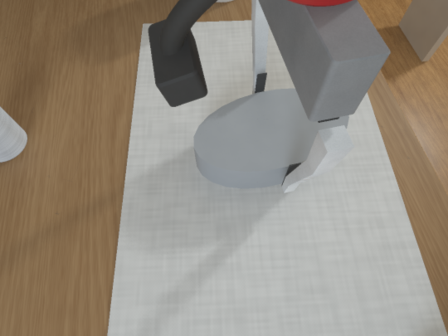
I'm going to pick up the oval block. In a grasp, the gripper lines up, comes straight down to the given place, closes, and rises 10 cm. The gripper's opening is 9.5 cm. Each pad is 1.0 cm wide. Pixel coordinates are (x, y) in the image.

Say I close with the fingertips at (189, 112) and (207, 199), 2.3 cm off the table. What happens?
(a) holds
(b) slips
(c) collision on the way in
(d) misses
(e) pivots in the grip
b
